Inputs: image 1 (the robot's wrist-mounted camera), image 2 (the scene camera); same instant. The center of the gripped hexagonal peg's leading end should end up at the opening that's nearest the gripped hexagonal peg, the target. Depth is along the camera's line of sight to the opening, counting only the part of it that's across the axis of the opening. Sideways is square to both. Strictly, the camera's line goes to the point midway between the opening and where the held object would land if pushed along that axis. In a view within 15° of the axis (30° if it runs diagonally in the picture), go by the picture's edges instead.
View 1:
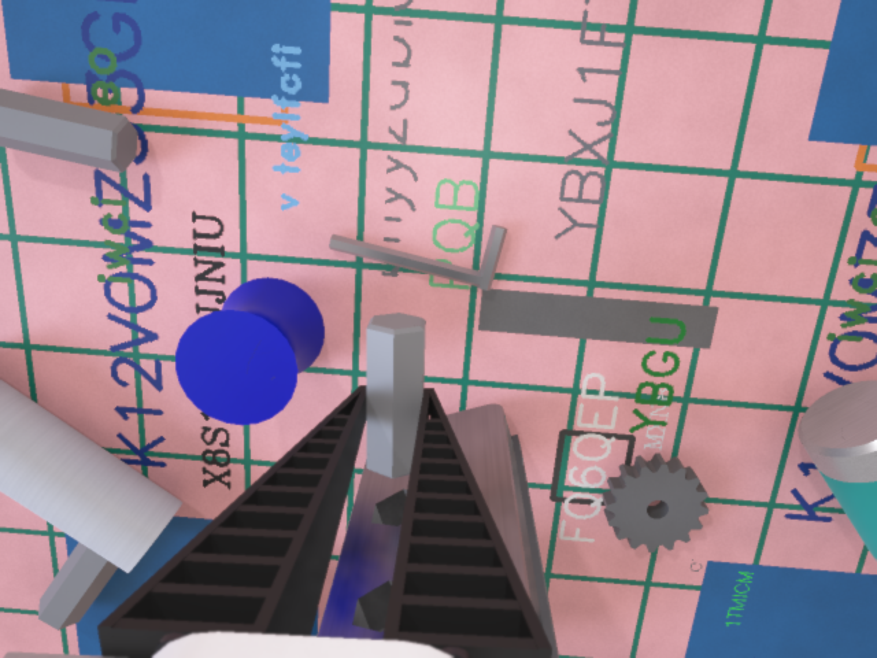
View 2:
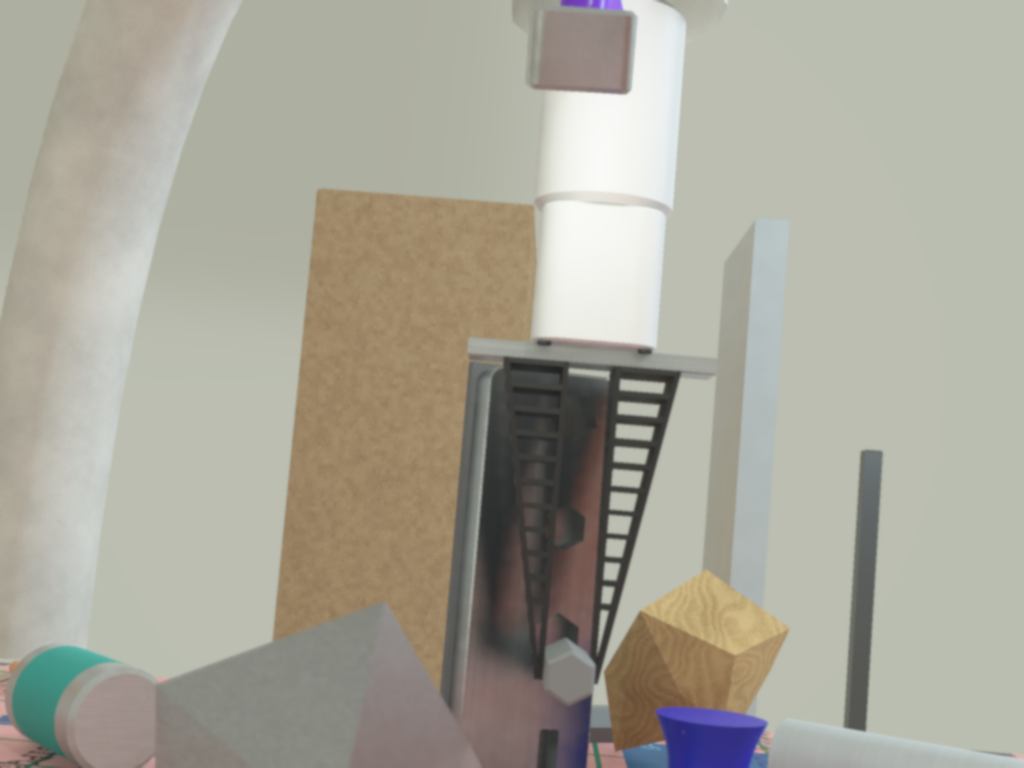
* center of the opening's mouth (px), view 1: x=400, y=506
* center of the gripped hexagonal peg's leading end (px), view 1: x=395, y=464
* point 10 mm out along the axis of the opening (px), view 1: x=390, y=477
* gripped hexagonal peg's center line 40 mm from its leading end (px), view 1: x=396, y=337
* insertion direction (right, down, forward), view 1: [0.28, 0.92, 0.29]
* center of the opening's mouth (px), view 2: x=556, y=639
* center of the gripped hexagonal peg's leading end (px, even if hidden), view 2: x=563, y=663
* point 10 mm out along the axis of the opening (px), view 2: x=566, y=643
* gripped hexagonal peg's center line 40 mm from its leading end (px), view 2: x=569, y=676
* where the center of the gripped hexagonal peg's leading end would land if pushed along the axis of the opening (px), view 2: x=553, y=659
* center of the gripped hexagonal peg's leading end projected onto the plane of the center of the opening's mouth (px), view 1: x=404, y=493
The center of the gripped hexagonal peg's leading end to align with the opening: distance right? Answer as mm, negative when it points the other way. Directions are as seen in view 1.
-3
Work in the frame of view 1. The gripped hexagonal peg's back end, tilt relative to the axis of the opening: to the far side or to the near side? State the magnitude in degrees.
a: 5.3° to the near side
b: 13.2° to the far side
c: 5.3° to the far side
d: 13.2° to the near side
a
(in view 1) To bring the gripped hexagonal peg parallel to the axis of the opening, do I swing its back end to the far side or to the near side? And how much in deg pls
far side, 5.3°
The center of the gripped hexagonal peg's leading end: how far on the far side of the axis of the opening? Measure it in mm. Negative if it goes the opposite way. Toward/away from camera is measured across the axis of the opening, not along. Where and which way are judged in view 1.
7
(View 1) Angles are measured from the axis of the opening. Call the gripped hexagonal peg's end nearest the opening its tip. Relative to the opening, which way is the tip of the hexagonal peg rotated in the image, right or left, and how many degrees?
Left, 17.4 degrees
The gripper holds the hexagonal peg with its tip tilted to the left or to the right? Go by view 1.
The tip is tilted to the left.
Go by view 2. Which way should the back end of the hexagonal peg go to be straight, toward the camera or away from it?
Away from the camera, by 17.6°.
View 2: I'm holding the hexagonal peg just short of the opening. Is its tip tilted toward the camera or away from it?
Away from the camera.
